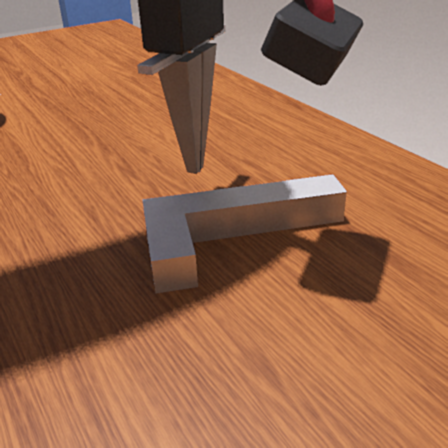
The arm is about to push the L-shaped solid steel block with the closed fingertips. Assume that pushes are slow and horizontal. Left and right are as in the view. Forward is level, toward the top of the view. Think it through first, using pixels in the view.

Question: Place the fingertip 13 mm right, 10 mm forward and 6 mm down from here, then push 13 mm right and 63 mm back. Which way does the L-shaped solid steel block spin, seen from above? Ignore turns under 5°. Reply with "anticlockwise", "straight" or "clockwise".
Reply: Center of mass: (227, 220)
Path: (212, 171) to (228, 212)
Looking along the push, its line passes 1 mm left of the center of mass.
That leaves almost no lever to turn it.
Answer: straight
